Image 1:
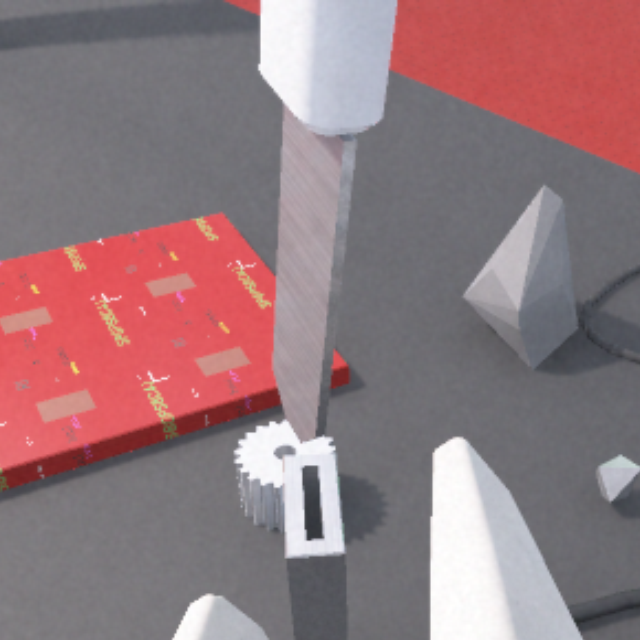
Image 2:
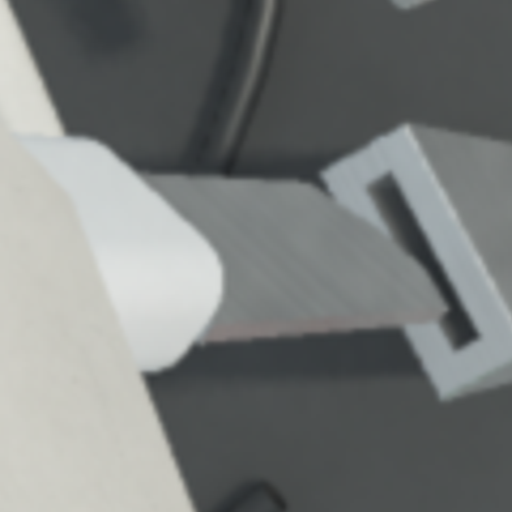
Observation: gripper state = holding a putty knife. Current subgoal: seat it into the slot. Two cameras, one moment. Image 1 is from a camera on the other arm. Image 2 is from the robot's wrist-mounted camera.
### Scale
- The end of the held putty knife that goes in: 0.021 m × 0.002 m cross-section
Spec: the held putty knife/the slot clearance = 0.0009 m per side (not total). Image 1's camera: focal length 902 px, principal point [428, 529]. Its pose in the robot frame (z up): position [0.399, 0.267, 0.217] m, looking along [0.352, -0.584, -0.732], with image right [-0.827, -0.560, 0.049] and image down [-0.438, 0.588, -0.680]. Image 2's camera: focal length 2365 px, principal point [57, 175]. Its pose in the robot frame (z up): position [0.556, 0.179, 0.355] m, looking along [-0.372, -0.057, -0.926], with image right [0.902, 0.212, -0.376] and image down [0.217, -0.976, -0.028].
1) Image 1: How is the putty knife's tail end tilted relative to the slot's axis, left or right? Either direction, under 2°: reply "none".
Right
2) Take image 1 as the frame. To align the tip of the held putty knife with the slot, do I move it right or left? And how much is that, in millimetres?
2 mm right
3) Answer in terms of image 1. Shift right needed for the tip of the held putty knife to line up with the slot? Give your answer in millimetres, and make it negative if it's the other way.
2
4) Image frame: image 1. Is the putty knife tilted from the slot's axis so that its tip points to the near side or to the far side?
Far side
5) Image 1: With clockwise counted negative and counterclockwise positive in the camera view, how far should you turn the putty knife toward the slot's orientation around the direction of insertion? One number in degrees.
-21°
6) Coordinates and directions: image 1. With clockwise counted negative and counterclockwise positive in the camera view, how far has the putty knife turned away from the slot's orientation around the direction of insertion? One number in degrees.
+21°
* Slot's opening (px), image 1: [312, 501]
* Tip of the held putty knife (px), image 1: [295, 430]
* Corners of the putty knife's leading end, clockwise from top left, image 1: [286, 419], [290, 418], [305, 442], [300, 443]
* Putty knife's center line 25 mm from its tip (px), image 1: [303, 330]
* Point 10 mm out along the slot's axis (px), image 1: [310, 468]
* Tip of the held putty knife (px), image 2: [397, 251]
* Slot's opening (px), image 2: [422, 261]
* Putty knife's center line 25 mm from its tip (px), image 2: [309, 252]
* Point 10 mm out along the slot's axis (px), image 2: [402, 261]
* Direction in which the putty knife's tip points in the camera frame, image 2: [0.49, 0.03, 0.87]
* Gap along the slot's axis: 21 mm
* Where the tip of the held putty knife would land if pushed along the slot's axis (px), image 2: [439, 251]
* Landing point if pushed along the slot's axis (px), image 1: [301, 502]
